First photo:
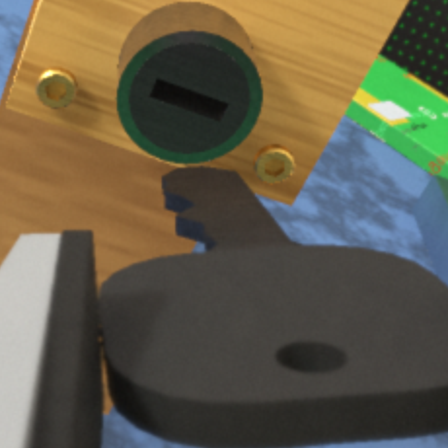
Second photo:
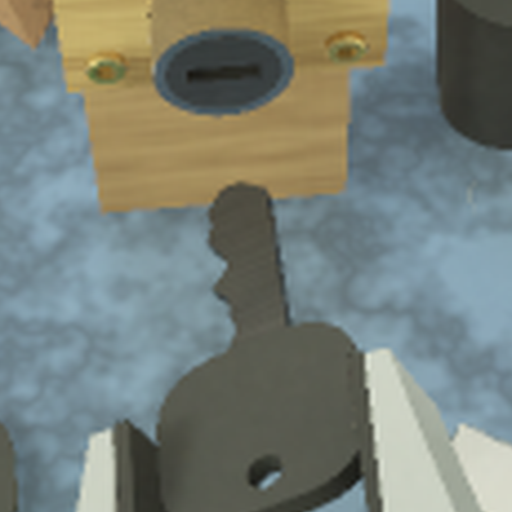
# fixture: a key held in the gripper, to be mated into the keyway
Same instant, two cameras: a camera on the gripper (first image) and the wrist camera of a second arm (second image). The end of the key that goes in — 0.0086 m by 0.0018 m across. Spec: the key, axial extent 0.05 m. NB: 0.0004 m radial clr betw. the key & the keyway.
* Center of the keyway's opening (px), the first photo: (189, 100)
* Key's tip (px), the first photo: (190, 175)
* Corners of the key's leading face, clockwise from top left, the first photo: (177, 167), (202, 165), (202, 182), (178, 184)
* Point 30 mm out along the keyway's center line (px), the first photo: (201, 236)
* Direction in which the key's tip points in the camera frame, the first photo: [-0.04, -0.30, 0.95]
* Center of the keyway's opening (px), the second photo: (223, 73)
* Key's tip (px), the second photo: (233, 190)
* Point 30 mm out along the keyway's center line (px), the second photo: (245, 276)
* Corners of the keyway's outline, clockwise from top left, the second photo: (185, 69), (261, 63), (261, 76), (186, 82)
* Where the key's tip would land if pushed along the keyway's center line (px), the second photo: (221, 76)
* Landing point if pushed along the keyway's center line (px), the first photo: (184, 104)
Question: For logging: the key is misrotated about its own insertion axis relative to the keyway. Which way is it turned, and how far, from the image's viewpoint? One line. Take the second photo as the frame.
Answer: counterclockwise 23 degrees
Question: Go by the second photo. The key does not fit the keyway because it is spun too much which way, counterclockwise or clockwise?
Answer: counterclockwise
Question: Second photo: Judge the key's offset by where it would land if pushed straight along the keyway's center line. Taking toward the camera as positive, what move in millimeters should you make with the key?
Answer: 0.7 mm
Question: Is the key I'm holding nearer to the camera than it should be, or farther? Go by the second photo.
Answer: It's farther than it should be.
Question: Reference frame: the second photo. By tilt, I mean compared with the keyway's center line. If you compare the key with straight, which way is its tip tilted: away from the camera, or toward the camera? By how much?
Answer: Away from the camera, 16 degrees
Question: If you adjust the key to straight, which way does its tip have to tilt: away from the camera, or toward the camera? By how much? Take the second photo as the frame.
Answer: Toward the camera, 16 degrees
